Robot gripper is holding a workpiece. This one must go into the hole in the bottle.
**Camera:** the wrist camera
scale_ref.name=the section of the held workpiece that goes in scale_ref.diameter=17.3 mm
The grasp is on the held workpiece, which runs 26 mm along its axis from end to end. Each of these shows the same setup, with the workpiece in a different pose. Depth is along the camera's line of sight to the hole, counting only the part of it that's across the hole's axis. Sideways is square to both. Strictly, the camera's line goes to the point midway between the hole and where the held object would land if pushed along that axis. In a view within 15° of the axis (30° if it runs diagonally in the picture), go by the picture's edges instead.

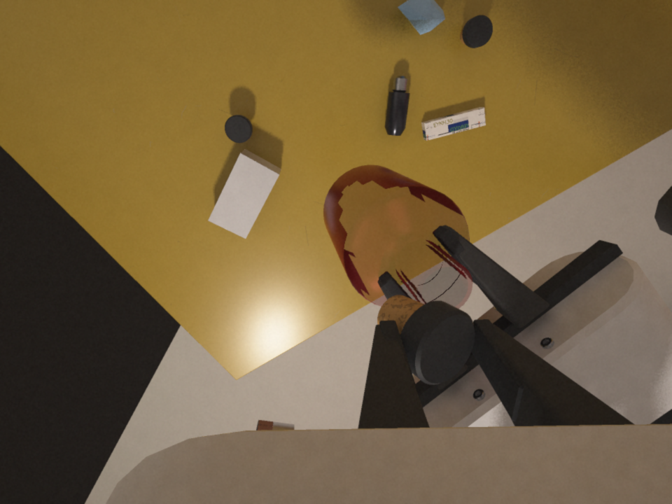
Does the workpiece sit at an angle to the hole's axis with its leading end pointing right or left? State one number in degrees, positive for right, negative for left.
-18
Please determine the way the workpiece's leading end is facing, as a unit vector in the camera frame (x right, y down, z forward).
[-0.50, -0.26, 0.83]
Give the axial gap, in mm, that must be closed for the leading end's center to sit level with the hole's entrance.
3 mm

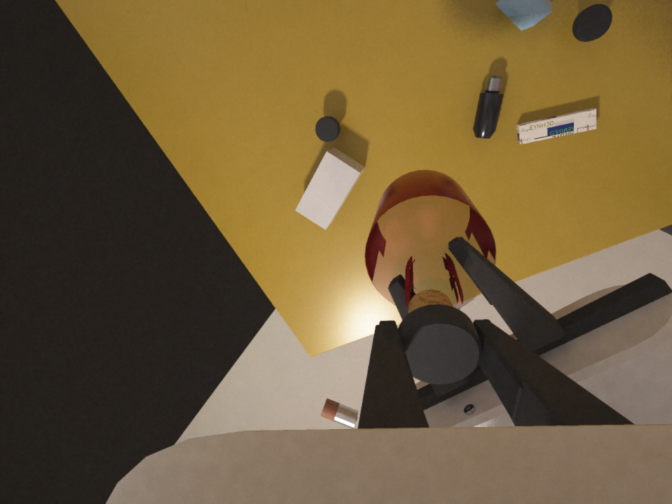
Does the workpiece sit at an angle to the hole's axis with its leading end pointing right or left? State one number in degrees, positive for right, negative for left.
-2
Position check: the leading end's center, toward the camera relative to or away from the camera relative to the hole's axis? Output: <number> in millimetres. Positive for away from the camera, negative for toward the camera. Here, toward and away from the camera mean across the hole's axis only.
0
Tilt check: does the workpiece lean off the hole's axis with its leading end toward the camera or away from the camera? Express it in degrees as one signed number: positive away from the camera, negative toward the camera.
-4
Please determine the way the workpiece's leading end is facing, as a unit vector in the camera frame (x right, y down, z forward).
[0.13, -0.41, 0.90]
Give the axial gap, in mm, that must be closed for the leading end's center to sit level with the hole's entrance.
7 mm

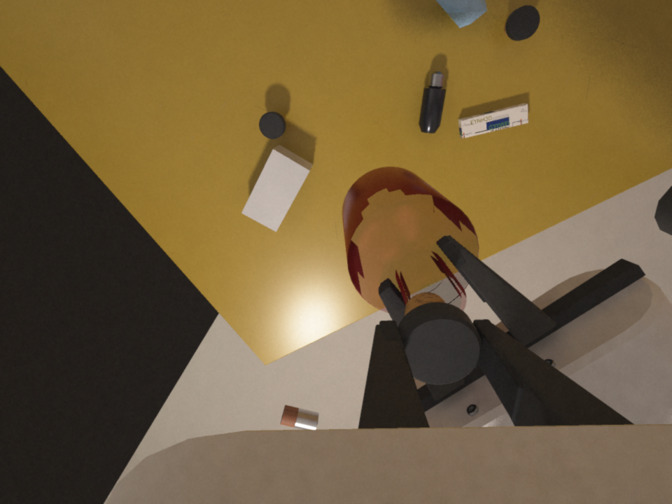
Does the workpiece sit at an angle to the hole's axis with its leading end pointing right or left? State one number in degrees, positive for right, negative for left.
3
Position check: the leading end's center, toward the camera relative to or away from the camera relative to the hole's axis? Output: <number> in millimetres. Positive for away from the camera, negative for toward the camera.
1
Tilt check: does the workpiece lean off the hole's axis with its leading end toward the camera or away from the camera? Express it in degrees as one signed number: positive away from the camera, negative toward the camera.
5
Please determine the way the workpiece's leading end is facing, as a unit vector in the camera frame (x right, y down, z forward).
[0.06, -0.32, 0.94]
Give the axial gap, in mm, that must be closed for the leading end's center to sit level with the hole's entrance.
1 mm

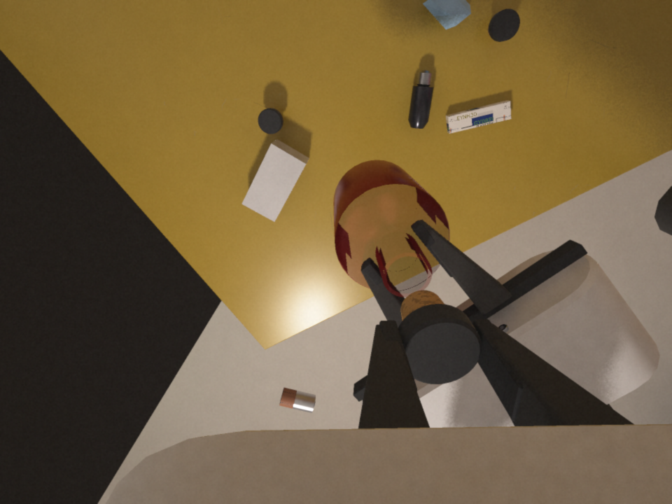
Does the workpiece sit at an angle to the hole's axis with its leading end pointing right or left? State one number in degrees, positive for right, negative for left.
0
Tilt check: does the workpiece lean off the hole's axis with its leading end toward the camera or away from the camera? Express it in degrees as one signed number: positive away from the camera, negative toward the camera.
0
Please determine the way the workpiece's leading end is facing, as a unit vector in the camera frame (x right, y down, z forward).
[-0.02, -0.39, 0.92]
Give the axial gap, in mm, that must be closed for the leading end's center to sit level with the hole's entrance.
26 mm

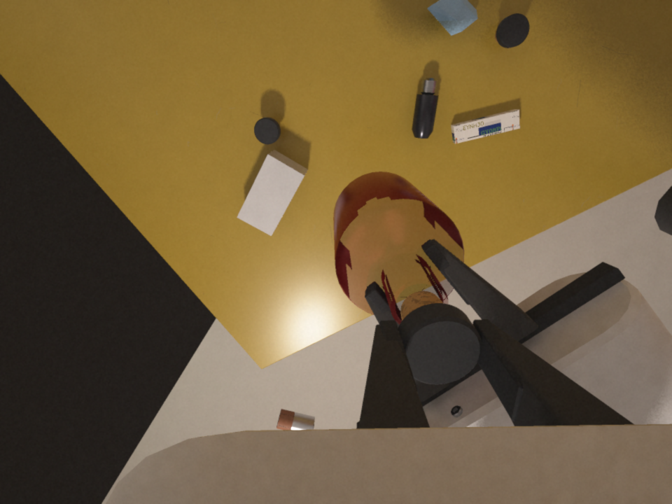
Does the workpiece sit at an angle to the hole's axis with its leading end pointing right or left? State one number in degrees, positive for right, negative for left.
0
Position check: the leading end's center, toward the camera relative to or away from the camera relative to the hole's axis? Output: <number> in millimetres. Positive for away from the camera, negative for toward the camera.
0
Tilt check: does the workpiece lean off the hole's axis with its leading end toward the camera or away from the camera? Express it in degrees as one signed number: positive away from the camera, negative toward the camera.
0
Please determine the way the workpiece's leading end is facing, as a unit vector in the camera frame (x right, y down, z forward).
[-0.02, -0.36, 0.93]
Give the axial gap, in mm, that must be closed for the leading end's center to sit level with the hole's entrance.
3 mm

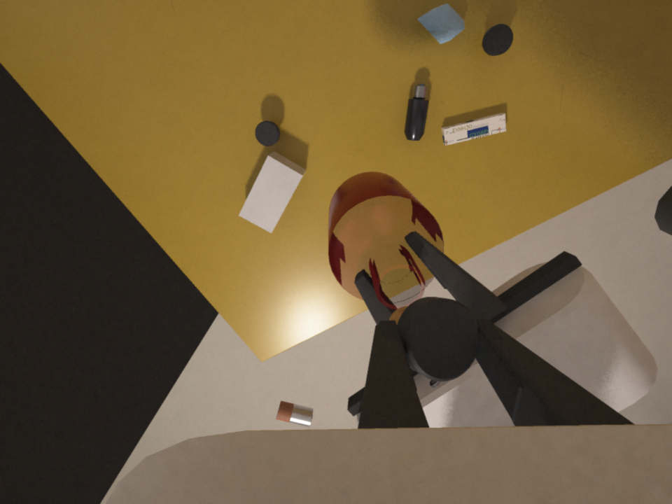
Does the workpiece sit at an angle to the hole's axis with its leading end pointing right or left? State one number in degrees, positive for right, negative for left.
-22
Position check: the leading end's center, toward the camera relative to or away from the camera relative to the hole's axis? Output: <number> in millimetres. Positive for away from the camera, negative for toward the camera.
2
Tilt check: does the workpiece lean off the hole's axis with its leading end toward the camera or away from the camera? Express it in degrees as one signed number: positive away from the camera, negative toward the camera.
17
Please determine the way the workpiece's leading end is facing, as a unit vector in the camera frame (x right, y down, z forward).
[-0.26, 0.05, 0.97]
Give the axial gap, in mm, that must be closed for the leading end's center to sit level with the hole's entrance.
25 mm

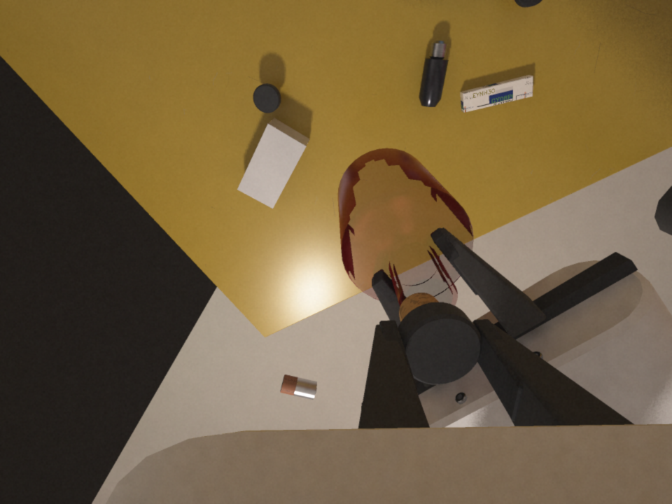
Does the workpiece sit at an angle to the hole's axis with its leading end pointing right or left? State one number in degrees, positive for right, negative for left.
-5
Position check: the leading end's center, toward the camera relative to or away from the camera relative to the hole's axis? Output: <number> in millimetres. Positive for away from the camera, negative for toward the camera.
2
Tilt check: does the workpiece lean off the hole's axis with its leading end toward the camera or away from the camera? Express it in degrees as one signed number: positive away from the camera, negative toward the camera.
7
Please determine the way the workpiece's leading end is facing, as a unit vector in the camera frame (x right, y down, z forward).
[-0.04, -0.32, 0.95]
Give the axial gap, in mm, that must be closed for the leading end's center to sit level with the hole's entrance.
3 mm

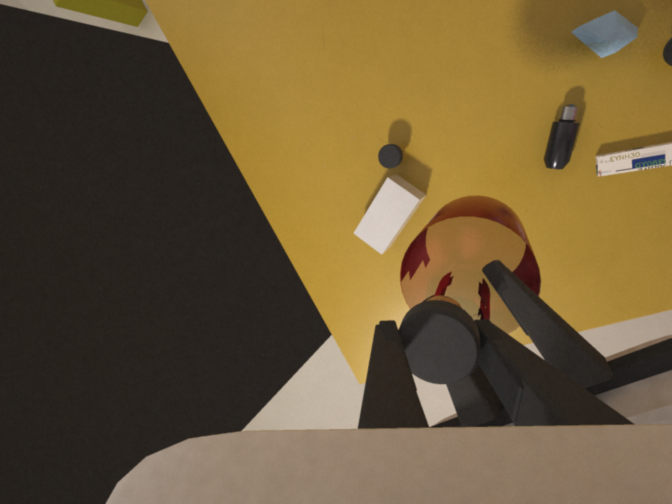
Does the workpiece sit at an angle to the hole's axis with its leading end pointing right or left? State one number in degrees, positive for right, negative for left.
-3
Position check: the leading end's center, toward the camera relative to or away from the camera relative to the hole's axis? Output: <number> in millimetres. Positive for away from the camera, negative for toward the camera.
-1
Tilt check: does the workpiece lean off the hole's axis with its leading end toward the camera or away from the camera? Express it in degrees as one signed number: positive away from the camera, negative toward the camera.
2
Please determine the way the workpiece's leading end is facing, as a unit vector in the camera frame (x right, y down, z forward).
[0.33, -0.23, 0.91]
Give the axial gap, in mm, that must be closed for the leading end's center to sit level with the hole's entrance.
3 mm
